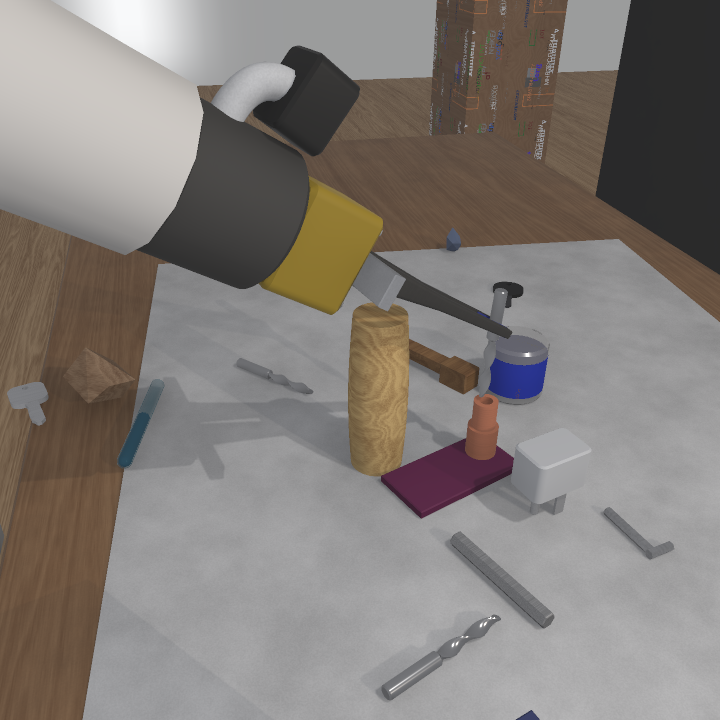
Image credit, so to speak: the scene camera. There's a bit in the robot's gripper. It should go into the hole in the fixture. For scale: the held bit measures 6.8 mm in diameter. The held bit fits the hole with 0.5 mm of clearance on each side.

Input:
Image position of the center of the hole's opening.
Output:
[486, 400]
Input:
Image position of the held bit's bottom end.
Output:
[481, 394]
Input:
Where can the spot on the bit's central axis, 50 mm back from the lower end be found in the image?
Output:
[496, 314]
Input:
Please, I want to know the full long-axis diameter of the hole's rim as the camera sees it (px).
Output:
14 px
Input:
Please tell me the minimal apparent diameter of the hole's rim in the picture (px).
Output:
8 px
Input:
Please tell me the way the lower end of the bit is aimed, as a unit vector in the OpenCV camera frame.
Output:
[-0.08, 0.88, 0.47]
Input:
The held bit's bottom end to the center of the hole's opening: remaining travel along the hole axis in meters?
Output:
0.003 m
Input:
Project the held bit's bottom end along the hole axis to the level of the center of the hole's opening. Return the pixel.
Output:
[481, 398]
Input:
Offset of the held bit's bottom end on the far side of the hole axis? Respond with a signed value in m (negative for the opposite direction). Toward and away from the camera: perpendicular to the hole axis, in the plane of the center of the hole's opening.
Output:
0.002
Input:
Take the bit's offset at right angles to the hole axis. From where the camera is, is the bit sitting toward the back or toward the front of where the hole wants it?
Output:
back
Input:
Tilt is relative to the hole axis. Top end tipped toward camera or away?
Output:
away
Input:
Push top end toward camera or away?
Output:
toward
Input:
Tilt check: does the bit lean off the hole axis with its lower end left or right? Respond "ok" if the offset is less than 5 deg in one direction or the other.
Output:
ok
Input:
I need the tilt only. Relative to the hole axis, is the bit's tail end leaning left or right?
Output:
right
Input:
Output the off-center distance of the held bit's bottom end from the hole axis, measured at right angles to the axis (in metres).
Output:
0.003 m
